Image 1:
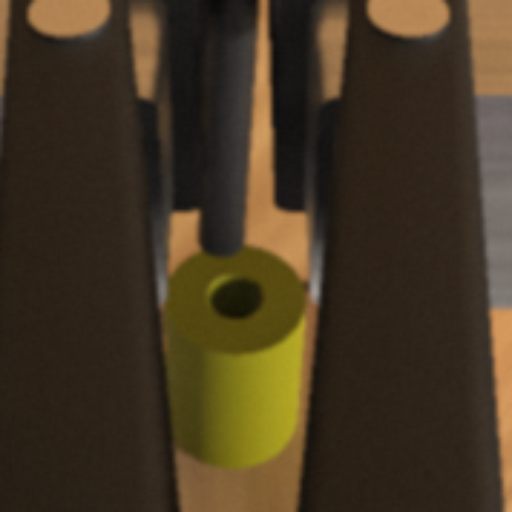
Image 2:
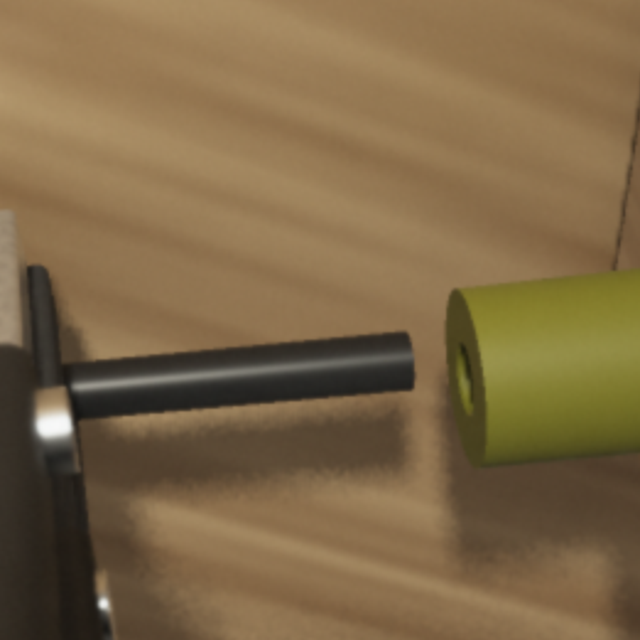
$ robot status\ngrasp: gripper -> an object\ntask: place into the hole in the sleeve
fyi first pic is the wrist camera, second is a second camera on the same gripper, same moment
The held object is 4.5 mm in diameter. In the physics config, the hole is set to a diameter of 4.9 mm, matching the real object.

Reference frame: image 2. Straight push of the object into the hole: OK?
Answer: No. Move the object 2 mm down in the image and 4 mm closer to the camera. Then push it straight in.
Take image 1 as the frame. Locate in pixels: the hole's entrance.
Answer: (235,296)
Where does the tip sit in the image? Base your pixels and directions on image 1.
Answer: (221,239)
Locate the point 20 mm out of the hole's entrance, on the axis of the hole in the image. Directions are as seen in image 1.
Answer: (241,125)
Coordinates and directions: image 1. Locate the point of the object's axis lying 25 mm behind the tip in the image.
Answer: (232,18)
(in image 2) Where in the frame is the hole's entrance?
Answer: (465,378)
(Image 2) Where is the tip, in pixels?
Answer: (408,360)
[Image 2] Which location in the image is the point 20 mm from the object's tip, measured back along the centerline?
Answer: (139,385)
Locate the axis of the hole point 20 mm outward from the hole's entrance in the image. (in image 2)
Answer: (184,407)
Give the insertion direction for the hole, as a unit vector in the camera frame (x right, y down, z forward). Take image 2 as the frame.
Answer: [0.98, -0.11, -0.14]
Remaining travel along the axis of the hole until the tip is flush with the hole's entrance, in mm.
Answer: 3 mm
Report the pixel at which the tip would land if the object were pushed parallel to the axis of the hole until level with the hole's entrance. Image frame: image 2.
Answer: (452,356)
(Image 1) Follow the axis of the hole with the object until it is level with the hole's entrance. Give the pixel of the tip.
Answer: (220,264)
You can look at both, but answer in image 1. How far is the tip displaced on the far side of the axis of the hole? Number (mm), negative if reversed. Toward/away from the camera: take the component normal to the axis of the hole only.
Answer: 4
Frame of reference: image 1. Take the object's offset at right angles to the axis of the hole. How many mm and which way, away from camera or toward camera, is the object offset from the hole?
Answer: 4 mm away from the camera.
